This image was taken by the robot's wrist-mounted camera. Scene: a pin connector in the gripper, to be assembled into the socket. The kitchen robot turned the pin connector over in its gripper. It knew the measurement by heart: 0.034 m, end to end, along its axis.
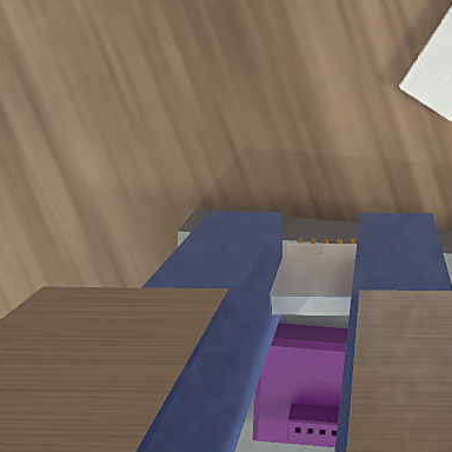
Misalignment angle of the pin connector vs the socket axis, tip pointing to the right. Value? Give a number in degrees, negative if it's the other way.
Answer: 0
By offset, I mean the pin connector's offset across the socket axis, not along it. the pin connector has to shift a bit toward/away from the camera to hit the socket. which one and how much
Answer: away, 41 mm
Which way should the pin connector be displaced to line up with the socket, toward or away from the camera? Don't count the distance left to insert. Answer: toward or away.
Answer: away
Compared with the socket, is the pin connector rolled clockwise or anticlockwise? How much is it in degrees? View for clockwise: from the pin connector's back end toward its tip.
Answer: 4° anticlockwise
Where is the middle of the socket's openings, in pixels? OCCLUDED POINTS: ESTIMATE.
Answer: (322, 432)
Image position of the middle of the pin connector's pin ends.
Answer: (326, 240)
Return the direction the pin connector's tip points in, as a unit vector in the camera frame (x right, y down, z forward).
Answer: [0.02, -0.26, 0.96]
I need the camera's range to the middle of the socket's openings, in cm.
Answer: 19.0 cm
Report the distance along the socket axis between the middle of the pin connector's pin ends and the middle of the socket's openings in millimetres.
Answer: 0 mm
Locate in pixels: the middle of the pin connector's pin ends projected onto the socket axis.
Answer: (322, 432)
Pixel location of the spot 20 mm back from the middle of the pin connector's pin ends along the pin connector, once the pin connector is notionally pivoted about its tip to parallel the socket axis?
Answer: (319, 275)
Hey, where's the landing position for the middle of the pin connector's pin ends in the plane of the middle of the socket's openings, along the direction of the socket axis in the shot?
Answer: (326, 240)
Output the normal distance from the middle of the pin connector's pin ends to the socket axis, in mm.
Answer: 42
